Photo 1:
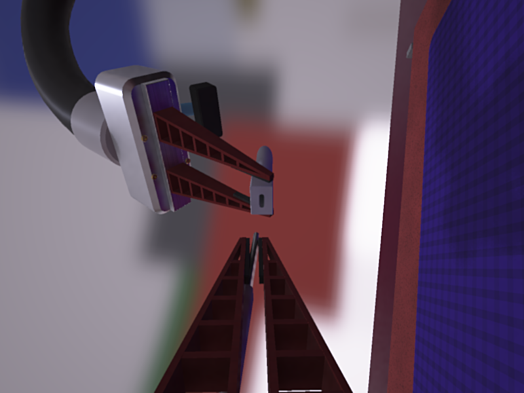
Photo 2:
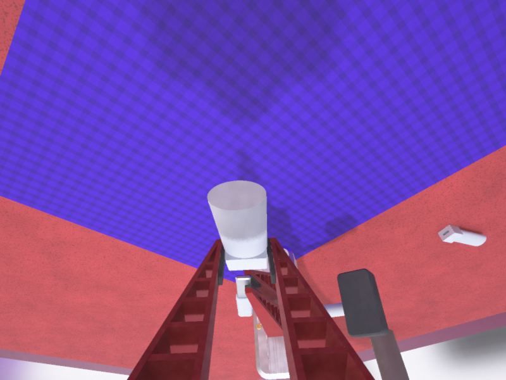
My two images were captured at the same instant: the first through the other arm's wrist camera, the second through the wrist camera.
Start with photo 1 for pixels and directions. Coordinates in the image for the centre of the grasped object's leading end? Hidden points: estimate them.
(261, 201)
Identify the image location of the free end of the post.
(256, 237)
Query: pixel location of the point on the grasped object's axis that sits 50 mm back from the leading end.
(264, 165)
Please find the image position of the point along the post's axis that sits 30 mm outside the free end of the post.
(262, 205)
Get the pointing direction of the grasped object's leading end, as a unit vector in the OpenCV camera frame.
[-0.04, 0.52, -0.85]
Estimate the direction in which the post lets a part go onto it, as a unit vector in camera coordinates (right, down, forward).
[-0.10, 0.56, -0.82]
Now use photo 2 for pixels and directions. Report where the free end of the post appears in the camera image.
(243, 277)
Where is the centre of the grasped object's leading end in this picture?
(247, 257)
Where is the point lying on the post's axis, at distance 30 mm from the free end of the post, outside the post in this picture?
(241, 256)
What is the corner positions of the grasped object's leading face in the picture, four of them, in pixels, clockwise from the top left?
(228, 246), (265, 244), (267, 268), (228, 270)
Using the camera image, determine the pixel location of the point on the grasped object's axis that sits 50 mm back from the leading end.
(239, 213)
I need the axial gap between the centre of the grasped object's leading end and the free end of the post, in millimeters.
30 mm
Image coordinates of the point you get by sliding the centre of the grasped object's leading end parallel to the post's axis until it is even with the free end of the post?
(248, 277)
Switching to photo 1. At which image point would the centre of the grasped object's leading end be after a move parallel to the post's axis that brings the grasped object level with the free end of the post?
(255, 233)
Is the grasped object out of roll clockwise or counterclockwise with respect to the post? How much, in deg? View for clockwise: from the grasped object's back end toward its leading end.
0 degrees
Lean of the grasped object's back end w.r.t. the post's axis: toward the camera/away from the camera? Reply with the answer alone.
Away
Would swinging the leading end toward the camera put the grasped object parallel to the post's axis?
No
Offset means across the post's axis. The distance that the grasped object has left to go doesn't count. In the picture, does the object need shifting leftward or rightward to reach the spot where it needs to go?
It needs shifting rightward.
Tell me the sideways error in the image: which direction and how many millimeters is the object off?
Left, 1 mm
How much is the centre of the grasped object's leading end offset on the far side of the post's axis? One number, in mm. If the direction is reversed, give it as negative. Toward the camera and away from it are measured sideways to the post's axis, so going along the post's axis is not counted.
-3
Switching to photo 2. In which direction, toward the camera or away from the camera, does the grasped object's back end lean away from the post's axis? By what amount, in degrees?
Toward, 4 degrees
